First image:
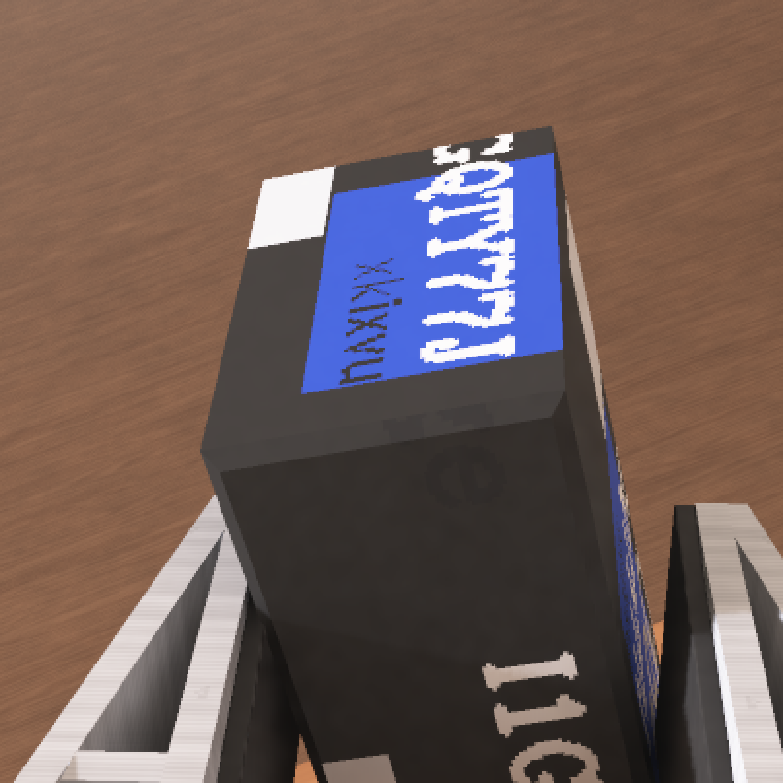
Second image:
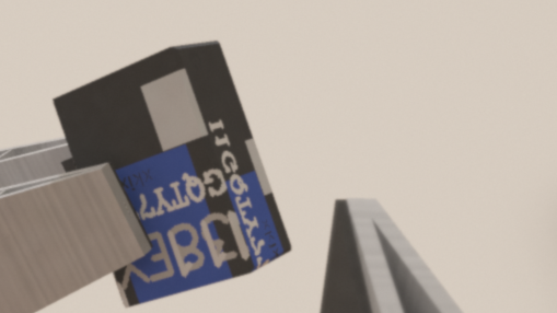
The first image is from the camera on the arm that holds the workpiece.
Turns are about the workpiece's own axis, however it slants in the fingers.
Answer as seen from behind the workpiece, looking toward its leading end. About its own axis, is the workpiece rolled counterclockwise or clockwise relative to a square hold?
counterclockwise
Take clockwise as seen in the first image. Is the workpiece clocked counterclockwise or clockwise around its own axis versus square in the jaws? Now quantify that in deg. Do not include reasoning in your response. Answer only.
counterclockwise, 12°
